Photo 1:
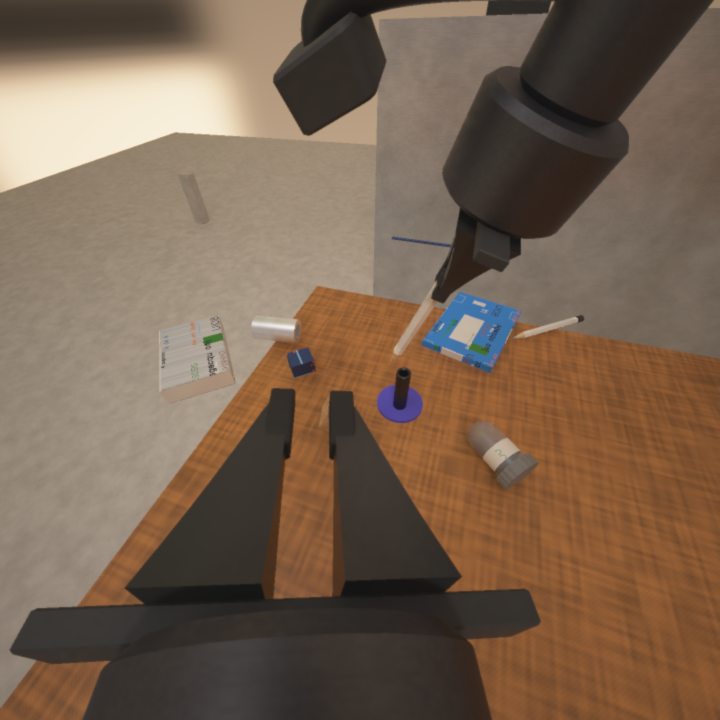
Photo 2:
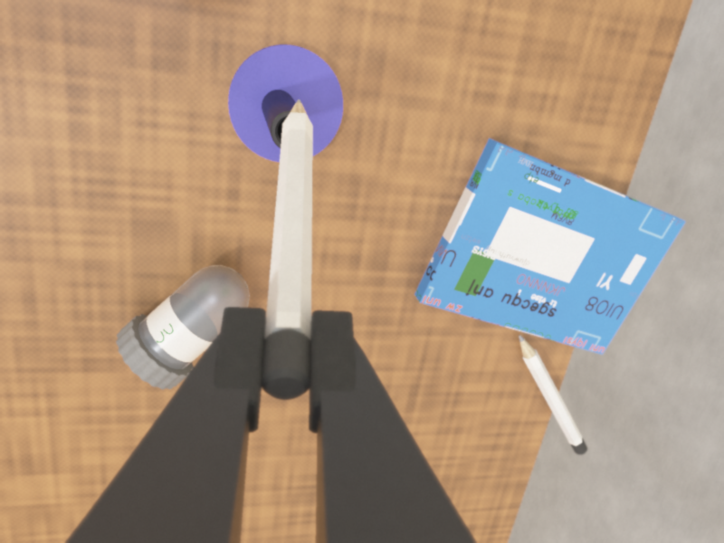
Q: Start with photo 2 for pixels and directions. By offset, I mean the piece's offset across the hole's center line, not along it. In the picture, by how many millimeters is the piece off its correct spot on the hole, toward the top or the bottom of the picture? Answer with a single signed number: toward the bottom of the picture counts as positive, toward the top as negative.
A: -11.5 mm

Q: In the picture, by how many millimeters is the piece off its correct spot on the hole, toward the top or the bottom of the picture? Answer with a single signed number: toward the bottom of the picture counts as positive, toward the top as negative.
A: -11.5 mm

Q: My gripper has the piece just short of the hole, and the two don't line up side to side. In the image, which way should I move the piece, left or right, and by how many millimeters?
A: Left, 1.7 mm

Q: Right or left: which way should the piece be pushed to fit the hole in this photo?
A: It should be pushed to the left.

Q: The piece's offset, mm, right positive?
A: 1.7 mm

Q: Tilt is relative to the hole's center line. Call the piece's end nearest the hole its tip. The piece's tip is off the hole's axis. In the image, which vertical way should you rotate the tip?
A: Down

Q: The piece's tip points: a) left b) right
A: b

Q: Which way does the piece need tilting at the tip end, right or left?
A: Left
